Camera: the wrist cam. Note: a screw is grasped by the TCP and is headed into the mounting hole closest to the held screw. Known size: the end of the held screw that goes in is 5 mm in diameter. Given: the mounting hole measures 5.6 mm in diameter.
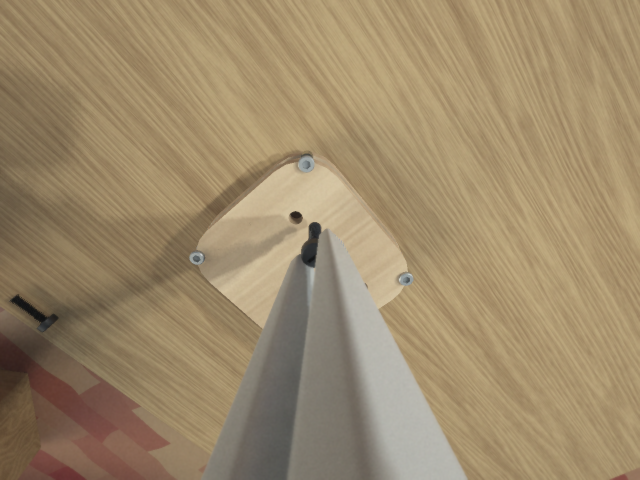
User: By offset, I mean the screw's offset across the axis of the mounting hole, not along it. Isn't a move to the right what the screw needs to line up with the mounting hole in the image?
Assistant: No
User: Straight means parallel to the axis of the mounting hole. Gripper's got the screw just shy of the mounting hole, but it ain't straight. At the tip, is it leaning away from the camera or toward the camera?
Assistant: Toward
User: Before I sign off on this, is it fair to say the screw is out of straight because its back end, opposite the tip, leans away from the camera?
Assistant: Yes
